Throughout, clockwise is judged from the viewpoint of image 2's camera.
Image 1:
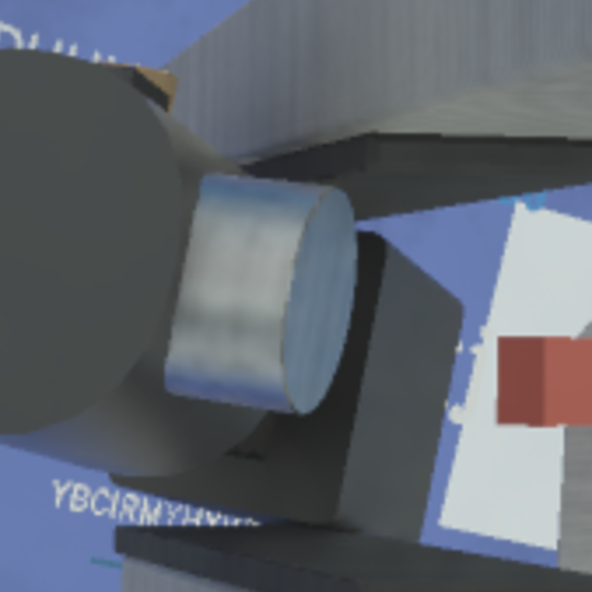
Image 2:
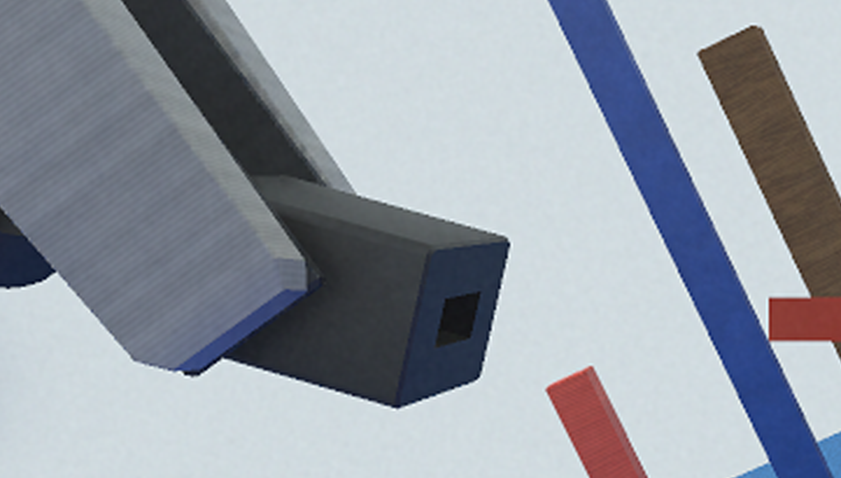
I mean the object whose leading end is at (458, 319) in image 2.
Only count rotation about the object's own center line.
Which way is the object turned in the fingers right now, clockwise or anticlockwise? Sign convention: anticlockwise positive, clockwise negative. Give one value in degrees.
8
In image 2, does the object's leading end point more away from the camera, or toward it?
toward
